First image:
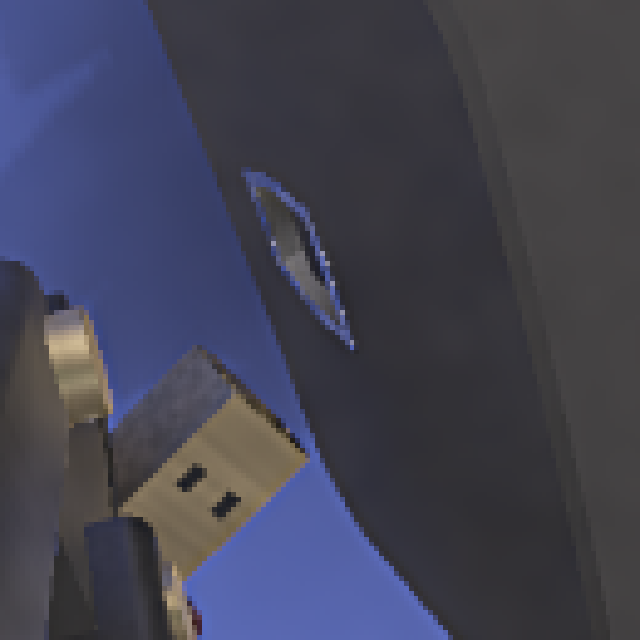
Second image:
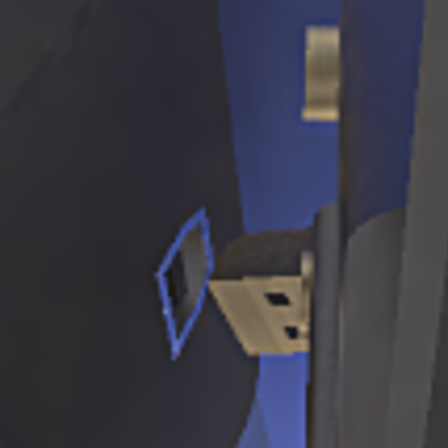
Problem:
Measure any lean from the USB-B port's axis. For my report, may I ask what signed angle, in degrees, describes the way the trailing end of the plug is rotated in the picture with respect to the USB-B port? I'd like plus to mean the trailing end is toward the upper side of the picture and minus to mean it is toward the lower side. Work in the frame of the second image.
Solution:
+13°

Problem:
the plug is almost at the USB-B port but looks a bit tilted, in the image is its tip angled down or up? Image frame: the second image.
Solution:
its tip is angled down.

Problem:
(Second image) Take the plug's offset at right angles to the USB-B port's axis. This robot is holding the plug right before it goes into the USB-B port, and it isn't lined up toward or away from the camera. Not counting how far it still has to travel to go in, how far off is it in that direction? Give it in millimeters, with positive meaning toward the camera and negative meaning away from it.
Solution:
+6.4 mm

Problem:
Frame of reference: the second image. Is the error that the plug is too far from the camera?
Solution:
No

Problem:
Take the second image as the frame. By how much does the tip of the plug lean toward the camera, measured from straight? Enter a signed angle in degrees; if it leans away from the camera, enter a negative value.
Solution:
-16°

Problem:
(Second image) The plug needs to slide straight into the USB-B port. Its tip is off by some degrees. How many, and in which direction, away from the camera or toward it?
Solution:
16 degrees, away from the camera.
